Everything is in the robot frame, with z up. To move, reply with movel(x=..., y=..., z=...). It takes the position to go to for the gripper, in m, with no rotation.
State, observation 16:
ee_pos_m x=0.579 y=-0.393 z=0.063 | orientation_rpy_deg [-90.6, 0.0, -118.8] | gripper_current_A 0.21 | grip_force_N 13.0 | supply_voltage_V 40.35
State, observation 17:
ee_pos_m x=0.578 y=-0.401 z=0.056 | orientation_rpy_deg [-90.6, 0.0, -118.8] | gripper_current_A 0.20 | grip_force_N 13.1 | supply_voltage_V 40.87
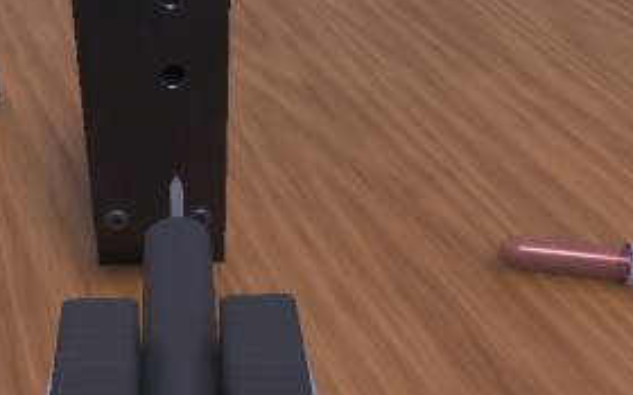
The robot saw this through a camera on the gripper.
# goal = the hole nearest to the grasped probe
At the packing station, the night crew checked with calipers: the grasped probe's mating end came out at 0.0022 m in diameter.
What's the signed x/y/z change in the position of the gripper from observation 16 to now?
x=-0.001 y=-0.008 z=-0.007
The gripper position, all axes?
x=0.578 y=-0.401 z=0.056
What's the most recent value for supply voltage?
40.87 V
